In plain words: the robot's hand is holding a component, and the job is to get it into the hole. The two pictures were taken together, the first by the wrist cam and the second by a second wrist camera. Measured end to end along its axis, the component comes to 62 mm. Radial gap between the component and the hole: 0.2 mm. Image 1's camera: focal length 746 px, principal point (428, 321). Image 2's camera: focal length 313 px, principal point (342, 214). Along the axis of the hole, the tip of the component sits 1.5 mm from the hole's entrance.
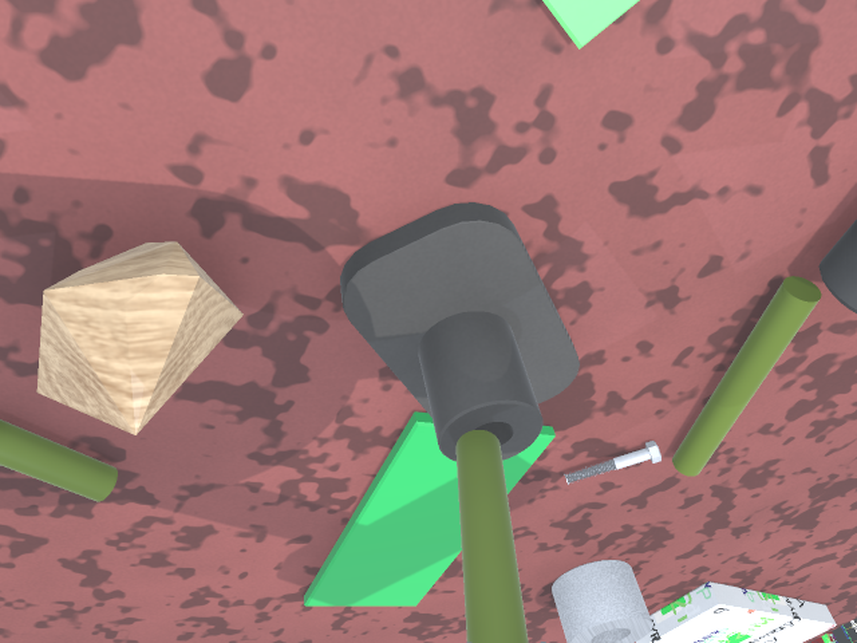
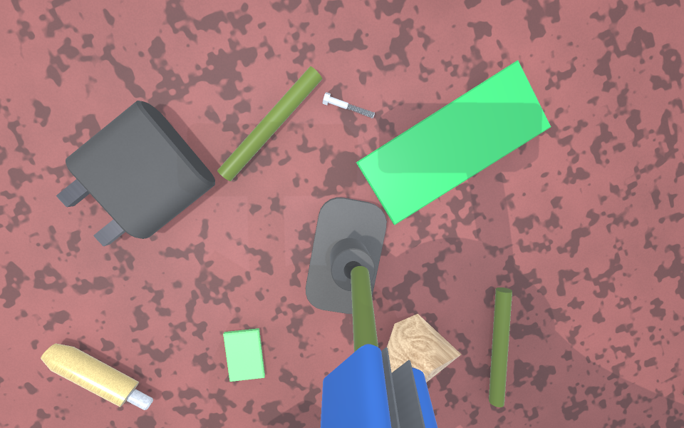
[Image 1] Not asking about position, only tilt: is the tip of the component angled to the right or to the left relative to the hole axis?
right
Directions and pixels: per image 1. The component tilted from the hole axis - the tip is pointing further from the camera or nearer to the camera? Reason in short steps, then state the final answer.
If it were straight, the component would be seen about 58° from end-on
It's seen about 38° from end-on
Its tail end leans 58 - 38 = 20° nearer to the camera, so its tip points further from the camera
So: further
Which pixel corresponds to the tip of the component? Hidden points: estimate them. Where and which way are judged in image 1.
(478, 447)
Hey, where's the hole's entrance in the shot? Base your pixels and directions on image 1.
(491, 435)
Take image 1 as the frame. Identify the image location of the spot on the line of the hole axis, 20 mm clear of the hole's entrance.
(521, 543)
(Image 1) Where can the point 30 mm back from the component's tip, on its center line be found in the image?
(492, 586)
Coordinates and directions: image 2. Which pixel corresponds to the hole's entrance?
(353, 270)
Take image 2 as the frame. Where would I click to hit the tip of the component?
(359, 273)
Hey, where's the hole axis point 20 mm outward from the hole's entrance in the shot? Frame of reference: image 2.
(358, 287)
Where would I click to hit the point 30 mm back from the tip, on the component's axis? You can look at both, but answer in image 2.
(364, 332)
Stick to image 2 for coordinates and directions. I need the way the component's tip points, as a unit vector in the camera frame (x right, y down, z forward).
[0.00, -0.47, 0.88]
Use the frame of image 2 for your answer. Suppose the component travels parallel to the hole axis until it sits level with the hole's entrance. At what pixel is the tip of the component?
(359, 272)
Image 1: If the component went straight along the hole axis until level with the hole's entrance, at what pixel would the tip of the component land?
(476, 440)
